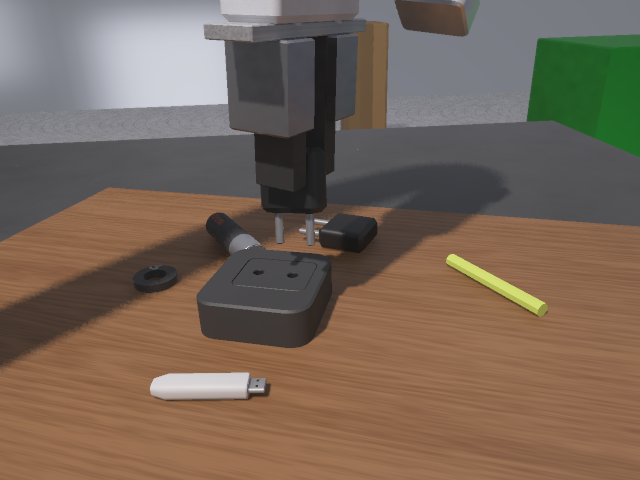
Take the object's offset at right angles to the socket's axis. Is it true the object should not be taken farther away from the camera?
No

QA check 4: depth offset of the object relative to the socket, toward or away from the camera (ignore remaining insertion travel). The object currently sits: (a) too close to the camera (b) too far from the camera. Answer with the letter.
a

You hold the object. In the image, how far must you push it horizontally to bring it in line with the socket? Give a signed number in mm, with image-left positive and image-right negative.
+11.3 mm

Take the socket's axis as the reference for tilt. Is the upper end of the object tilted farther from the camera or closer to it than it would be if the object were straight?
farther

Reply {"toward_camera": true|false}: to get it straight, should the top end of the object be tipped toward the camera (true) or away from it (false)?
{"toward_camera": true}
